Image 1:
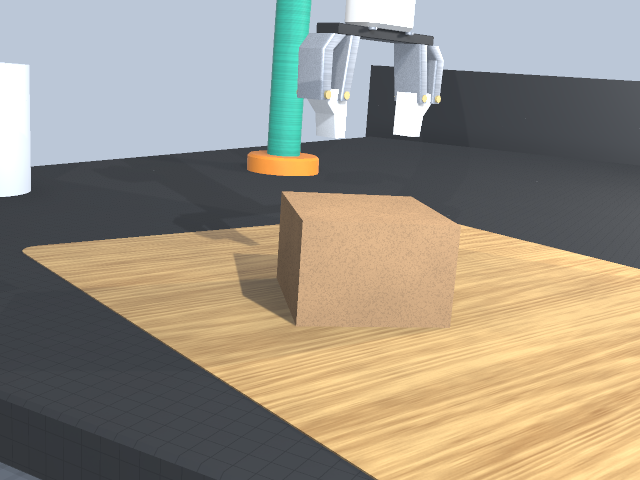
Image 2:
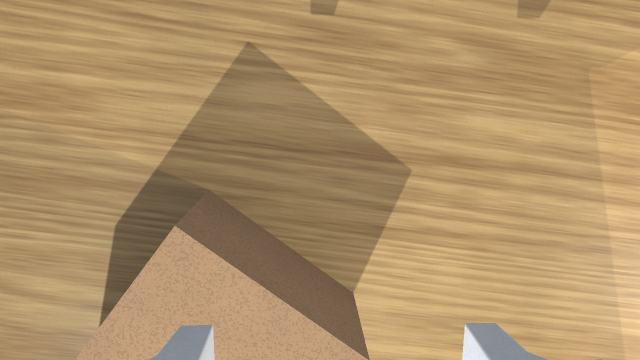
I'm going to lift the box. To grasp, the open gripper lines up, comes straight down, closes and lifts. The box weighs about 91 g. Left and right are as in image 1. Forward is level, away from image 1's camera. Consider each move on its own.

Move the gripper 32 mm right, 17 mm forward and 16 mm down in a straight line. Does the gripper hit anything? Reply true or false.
false

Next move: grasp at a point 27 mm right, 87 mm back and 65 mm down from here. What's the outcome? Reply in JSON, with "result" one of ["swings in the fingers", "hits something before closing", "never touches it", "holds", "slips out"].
{"result": "slips out"}

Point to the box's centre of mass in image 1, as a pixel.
(359, 254)

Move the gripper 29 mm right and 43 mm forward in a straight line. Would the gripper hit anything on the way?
No.

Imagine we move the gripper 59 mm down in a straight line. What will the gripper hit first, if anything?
The box
